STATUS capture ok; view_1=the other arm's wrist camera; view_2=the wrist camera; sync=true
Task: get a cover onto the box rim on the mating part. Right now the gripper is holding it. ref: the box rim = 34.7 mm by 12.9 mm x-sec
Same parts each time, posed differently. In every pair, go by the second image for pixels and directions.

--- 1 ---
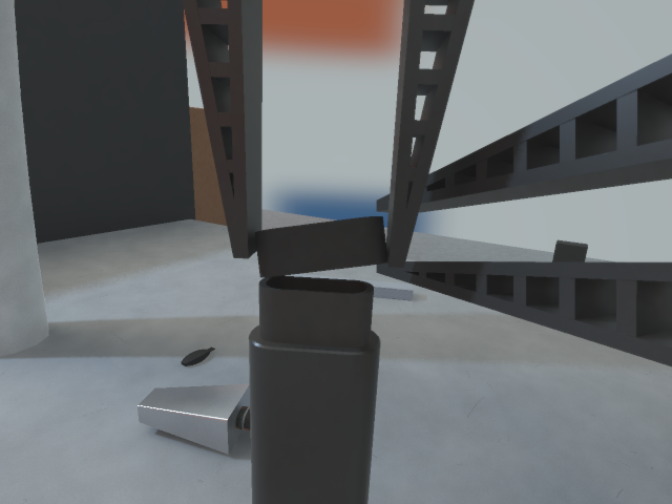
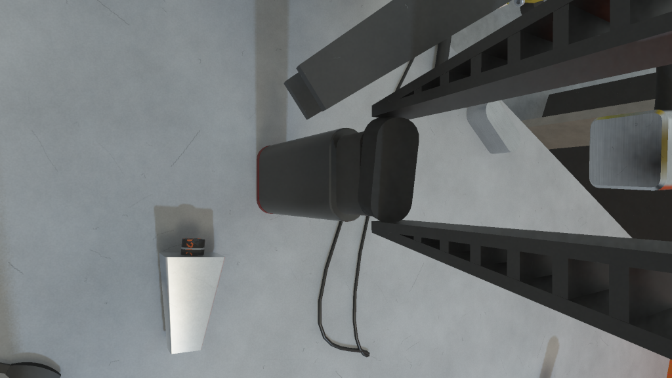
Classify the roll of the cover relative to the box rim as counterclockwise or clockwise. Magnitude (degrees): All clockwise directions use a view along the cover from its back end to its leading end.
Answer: 0.0°

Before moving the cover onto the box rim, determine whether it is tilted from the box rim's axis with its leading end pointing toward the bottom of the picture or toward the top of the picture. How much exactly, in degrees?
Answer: up, 8.7°
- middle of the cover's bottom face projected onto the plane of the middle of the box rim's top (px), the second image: [372, 167]

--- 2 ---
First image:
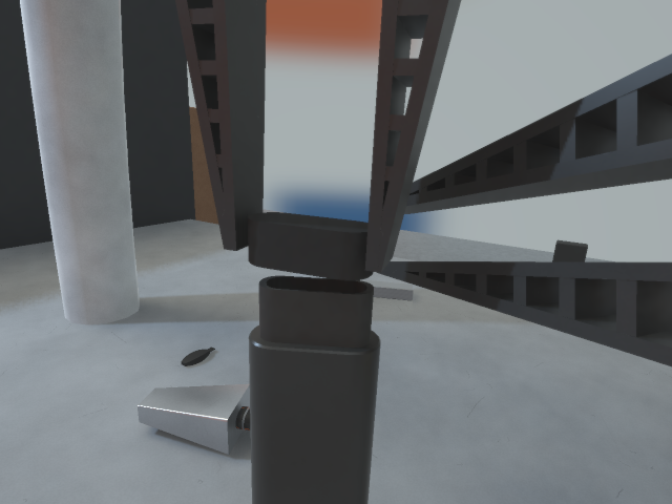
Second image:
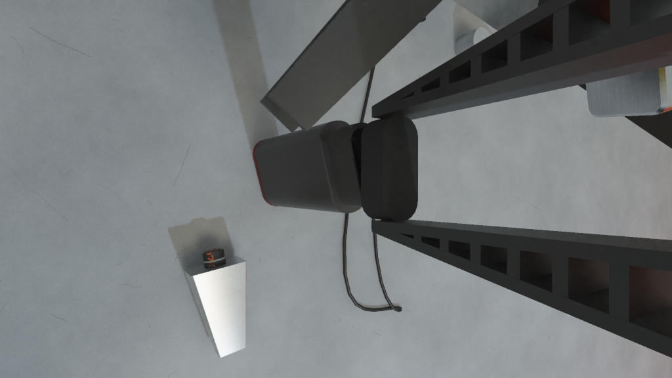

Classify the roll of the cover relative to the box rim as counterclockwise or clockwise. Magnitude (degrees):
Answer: clockwise, 15.0°

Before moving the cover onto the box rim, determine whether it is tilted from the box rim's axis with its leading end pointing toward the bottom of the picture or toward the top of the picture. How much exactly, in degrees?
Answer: down, 0.6°

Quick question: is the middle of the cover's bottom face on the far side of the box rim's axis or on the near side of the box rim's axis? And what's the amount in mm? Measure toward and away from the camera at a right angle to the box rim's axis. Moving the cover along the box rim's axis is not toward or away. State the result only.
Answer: far side, 0.4 mm
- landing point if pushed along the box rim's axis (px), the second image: [369, 170]

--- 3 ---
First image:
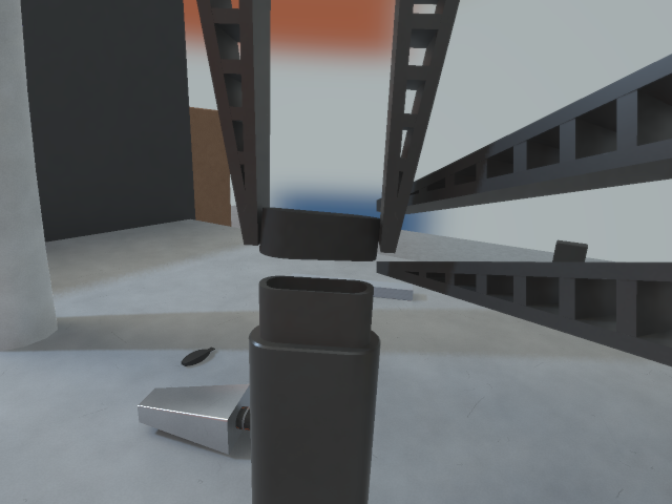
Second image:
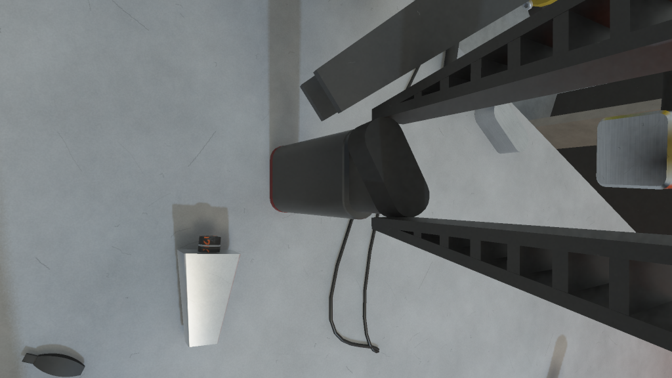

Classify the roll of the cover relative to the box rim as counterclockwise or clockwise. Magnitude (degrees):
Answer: counterclockwise, 27.5°

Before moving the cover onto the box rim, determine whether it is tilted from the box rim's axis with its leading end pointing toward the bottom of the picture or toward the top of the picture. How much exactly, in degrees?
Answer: down, 3.9°

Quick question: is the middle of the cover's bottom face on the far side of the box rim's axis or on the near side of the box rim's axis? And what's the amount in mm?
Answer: near side, 8.5 mm
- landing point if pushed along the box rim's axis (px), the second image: [368, 172]

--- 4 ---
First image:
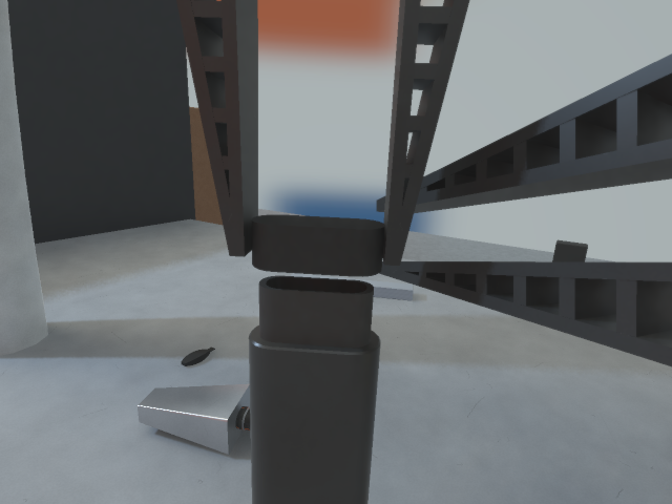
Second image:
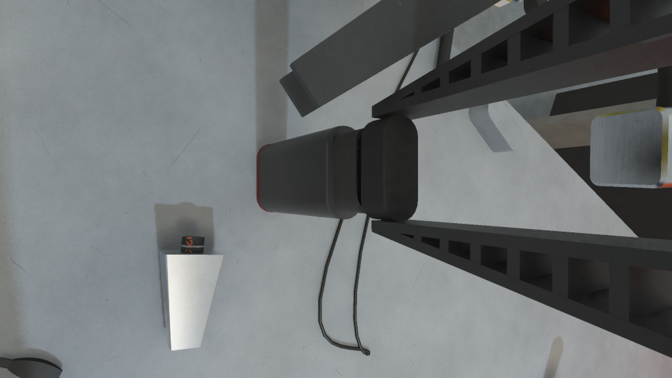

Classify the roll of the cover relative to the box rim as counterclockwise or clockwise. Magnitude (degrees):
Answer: 0.0°

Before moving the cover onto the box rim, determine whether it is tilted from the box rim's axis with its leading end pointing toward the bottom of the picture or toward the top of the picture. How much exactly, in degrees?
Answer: 0.0°

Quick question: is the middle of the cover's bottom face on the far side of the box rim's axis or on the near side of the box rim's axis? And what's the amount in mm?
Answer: 0.0 mm
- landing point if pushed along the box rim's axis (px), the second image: [368, 170]
